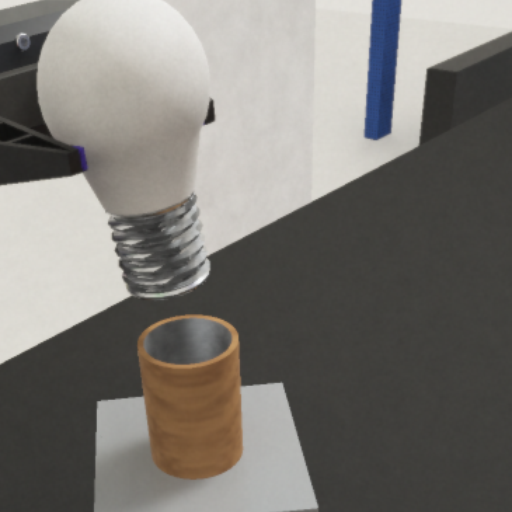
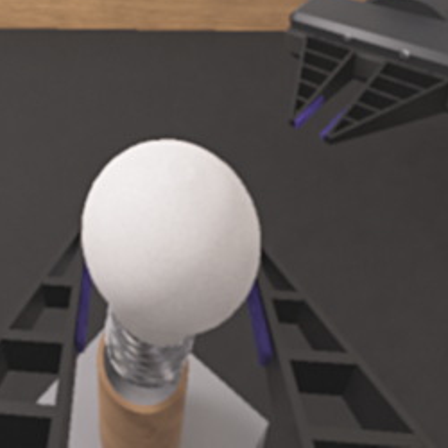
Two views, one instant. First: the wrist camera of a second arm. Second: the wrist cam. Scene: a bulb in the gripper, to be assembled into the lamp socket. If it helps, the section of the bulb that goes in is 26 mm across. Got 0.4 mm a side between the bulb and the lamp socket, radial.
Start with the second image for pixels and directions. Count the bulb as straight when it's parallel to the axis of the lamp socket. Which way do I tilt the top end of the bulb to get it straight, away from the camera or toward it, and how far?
Away from the camera, 4.9 degrees

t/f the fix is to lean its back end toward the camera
false

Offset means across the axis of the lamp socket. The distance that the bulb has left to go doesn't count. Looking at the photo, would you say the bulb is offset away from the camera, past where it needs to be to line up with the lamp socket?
No

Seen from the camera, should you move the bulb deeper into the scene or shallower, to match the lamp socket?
Deeper

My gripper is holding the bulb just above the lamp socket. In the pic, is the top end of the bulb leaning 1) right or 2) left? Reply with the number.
1

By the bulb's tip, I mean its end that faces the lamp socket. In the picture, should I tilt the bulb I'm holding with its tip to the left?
No

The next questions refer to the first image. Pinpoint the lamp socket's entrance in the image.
[187, 340]

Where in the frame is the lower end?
[168, 280]

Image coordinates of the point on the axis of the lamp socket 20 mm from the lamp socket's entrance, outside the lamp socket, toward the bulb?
[182, 280]

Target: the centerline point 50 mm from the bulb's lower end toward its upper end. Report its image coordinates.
[127, 103]

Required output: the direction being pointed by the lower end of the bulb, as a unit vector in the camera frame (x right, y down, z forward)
[0.19, 0.77, 0.61]

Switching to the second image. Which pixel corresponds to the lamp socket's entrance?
[142, 357]

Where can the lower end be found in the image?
[146, 341]

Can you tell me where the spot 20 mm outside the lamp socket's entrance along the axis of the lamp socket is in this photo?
[144, 319]

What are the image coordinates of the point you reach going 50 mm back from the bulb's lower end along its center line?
[167, 239]

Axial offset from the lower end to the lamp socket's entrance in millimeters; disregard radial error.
19 mm

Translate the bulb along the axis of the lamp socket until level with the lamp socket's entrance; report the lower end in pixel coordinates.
[144, 376]

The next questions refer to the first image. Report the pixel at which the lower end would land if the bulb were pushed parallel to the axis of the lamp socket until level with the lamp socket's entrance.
[173, 335]

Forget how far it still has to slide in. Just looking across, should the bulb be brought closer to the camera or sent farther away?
closer
